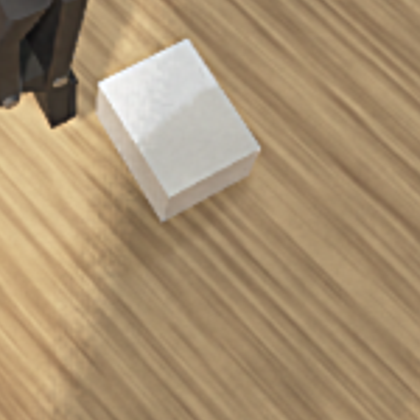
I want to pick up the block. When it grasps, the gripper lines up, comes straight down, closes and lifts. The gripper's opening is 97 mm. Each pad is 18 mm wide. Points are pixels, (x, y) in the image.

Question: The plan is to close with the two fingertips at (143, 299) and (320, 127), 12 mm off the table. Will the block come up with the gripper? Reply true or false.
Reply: false
